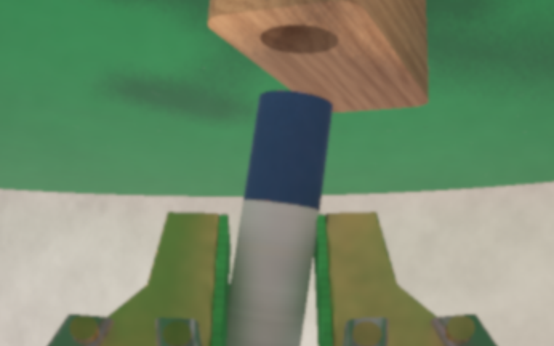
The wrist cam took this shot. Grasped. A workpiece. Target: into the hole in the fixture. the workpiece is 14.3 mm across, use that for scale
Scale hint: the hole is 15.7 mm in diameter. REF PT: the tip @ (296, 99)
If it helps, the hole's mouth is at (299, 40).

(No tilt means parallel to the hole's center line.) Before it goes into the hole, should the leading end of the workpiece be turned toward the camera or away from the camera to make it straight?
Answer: away
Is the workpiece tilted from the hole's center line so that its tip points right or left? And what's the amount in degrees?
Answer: right, 5°
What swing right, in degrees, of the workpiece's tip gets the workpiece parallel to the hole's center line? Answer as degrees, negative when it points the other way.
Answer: -5
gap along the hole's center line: 1.2 cm
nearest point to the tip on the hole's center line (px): (296, 99)
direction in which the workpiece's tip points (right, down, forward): [0.14, -0.92, 0.36]
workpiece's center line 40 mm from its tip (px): (266, 308)
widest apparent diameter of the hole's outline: 79 px
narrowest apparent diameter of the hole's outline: 29 px
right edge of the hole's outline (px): (338, 41)
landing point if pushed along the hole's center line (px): (299, 40)
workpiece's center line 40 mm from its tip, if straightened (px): (284, 310)
